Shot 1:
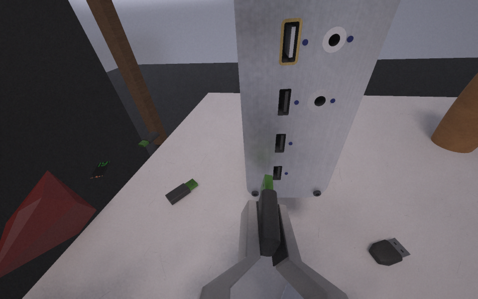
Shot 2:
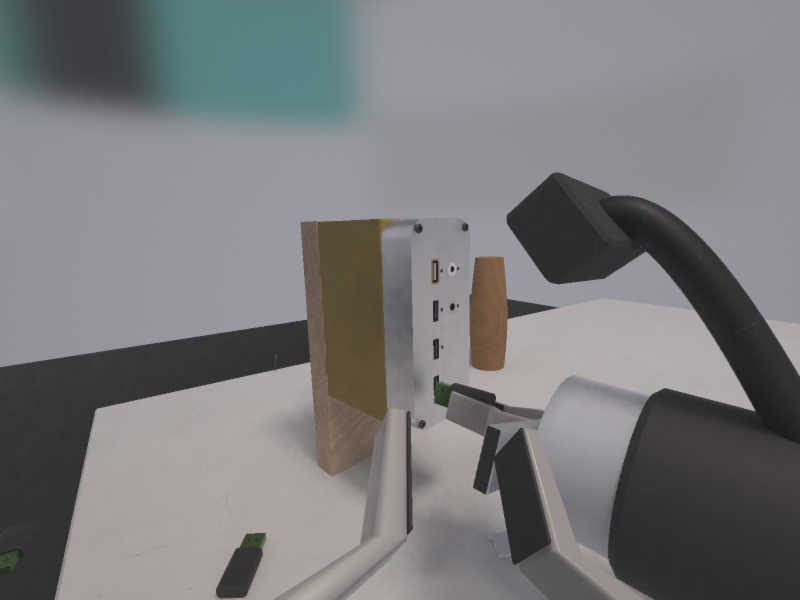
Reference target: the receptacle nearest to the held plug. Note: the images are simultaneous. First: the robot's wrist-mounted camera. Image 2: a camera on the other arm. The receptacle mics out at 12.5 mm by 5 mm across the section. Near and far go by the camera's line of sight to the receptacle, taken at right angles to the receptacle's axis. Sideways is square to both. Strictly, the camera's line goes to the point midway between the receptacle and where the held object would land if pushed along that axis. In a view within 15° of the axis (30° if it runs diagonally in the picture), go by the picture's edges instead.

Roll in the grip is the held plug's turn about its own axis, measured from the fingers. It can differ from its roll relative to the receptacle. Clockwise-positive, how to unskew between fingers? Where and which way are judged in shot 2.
+7°

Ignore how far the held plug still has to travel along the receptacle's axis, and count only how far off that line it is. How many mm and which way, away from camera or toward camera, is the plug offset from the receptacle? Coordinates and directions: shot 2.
6.2 mm toward the camera.

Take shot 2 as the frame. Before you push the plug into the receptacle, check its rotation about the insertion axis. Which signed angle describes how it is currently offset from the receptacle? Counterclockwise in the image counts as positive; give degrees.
-12°

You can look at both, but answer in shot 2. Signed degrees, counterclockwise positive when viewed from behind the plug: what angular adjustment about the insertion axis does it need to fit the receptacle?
+12

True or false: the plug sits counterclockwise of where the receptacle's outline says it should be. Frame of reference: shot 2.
False.

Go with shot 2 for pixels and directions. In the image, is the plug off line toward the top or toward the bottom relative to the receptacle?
Toward the bottom
